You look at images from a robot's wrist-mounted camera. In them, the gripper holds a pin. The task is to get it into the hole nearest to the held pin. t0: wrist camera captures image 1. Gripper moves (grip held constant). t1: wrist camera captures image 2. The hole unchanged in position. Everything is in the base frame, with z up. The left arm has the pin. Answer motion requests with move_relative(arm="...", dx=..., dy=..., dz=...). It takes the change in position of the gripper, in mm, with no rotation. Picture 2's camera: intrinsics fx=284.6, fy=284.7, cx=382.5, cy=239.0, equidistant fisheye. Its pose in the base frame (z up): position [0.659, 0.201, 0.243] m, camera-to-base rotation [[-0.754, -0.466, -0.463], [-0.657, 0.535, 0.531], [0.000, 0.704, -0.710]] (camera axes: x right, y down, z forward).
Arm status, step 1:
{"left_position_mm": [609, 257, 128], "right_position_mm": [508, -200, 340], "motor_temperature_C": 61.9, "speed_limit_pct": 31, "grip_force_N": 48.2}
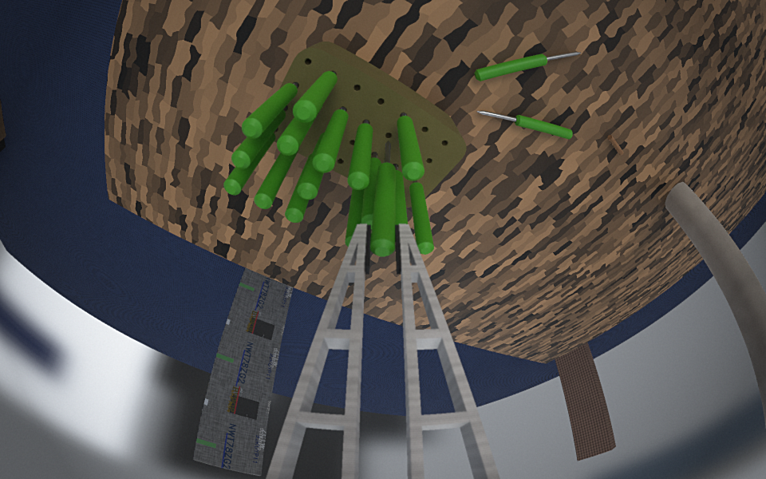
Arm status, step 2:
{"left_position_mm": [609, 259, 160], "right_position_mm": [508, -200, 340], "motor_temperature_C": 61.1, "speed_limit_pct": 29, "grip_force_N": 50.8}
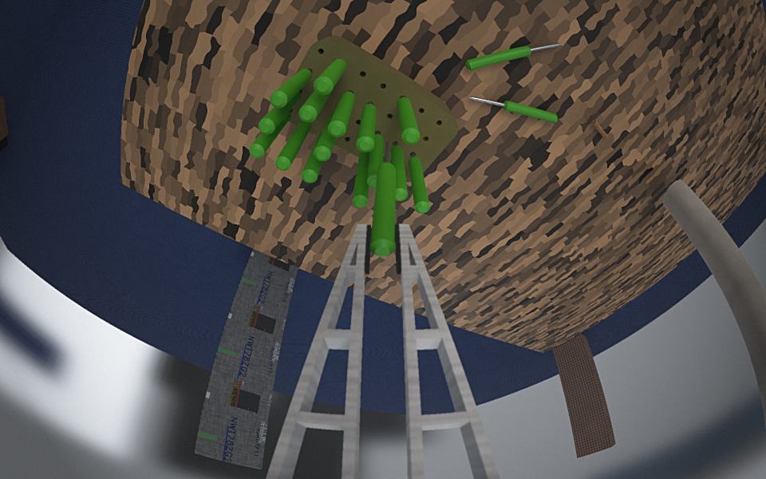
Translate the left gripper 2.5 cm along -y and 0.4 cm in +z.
move_relative(arm="left", dx=0, dy=-25, dz=4)
